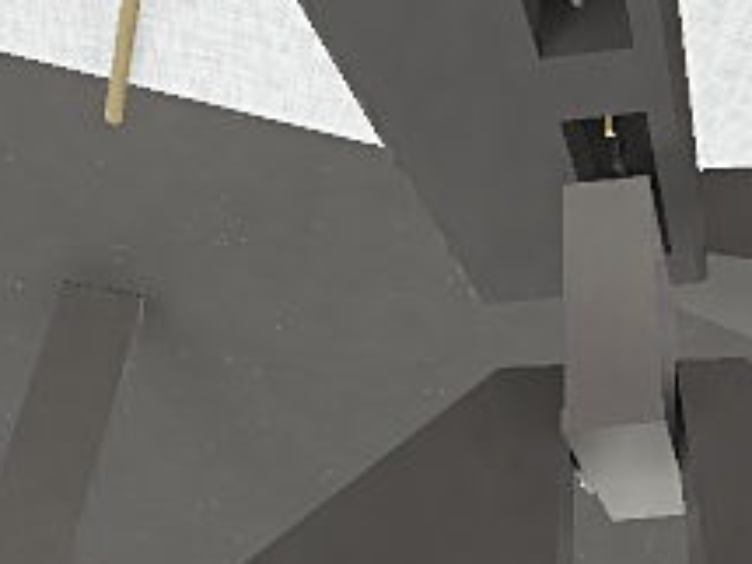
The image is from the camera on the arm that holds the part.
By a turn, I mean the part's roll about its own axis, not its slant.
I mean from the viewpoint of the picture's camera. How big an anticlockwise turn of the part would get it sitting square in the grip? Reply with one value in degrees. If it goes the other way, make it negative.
-7
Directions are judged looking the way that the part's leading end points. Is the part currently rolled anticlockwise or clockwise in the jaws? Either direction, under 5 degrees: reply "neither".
anticlockwise
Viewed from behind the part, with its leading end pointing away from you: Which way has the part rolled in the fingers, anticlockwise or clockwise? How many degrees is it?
7 degrees anticlockwise
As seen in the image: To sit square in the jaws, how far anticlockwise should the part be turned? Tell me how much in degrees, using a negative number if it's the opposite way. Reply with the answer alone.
-7
